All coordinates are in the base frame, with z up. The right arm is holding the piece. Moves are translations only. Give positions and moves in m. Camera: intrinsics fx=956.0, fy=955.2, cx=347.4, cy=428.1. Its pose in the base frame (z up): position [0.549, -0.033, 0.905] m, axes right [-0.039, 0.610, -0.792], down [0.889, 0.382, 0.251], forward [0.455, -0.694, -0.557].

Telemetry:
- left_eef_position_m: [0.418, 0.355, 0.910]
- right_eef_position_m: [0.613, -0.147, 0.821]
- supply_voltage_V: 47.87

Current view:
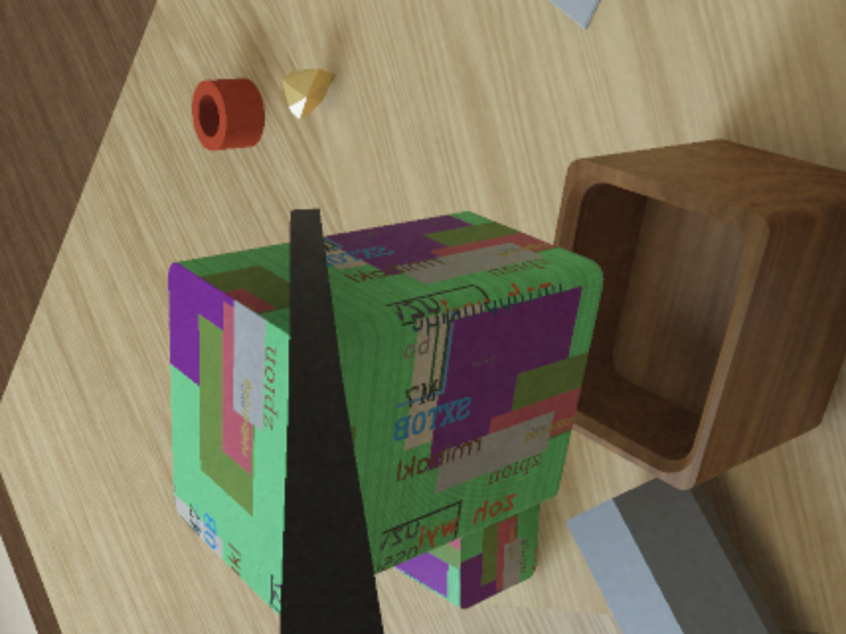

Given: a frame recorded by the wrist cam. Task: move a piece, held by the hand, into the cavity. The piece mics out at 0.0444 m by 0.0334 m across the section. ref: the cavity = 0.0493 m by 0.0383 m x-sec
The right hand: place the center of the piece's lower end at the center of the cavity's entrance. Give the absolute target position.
[0.615, -0.148, 0.785]
